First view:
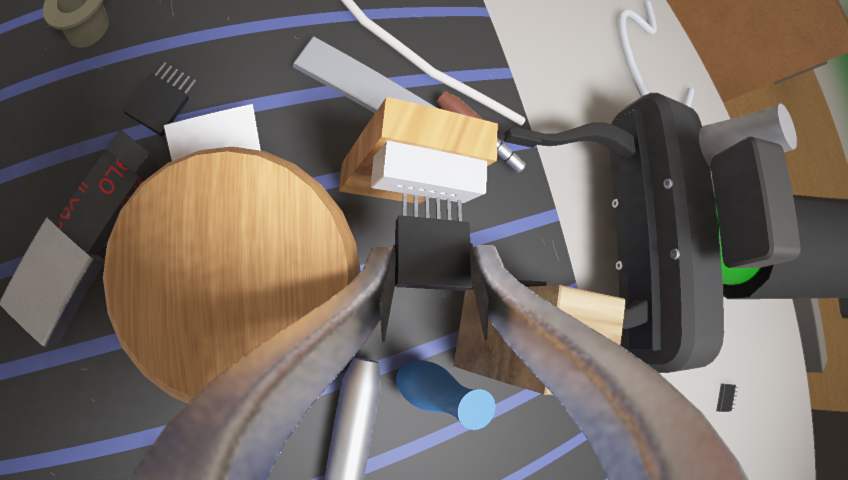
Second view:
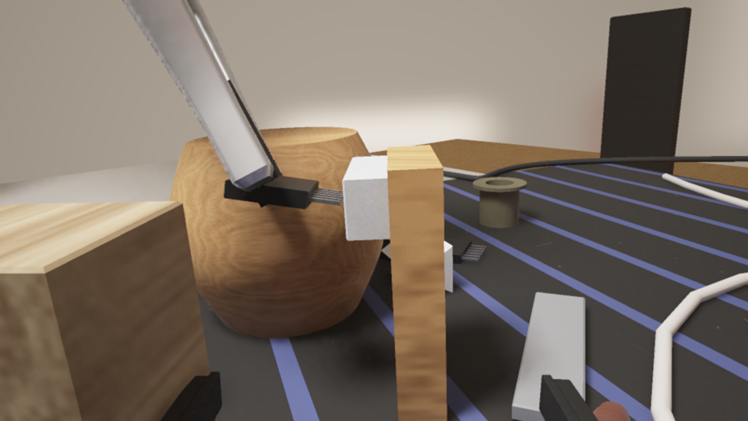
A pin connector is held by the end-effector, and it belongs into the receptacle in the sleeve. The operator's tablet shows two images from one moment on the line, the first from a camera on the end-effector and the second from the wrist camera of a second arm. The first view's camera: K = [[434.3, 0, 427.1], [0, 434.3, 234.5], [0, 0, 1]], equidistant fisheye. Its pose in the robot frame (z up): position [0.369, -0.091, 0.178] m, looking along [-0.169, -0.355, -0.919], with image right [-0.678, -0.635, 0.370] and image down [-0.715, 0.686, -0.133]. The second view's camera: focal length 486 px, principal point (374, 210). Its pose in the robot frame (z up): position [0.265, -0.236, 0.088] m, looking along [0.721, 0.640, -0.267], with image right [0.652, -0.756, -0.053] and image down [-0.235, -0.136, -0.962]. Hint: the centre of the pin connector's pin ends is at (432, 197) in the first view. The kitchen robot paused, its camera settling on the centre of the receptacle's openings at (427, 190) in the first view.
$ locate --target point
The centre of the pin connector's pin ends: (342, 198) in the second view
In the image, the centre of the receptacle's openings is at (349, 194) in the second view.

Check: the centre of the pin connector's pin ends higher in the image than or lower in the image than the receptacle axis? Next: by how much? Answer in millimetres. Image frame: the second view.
Lower, 0.8 mm

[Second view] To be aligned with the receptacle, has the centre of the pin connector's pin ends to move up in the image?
Yes

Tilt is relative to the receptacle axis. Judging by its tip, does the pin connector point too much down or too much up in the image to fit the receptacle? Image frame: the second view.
down

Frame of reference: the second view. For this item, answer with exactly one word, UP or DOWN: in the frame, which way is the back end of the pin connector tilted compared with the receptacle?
UP

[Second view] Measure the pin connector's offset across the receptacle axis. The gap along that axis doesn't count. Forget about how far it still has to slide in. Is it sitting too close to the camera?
Yes

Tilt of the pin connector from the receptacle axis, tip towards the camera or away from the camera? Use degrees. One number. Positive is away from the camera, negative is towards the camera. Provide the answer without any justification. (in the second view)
+3.1

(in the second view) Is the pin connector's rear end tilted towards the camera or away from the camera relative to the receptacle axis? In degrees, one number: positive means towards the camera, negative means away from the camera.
+3.1

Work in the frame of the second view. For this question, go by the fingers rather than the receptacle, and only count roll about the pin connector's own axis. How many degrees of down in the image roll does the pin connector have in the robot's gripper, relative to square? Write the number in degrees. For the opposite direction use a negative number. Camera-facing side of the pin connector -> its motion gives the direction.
+17.6

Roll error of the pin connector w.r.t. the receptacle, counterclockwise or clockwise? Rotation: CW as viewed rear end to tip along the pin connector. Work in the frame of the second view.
Counterclockwise
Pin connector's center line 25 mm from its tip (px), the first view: (433, 276)
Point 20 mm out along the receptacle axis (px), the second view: (276, 197)
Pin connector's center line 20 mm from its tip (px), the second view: (268, 187)
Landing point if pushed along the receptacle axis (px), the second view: (349, 197)
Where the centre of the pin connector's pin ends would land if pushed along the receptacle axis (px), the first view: (432, 191)
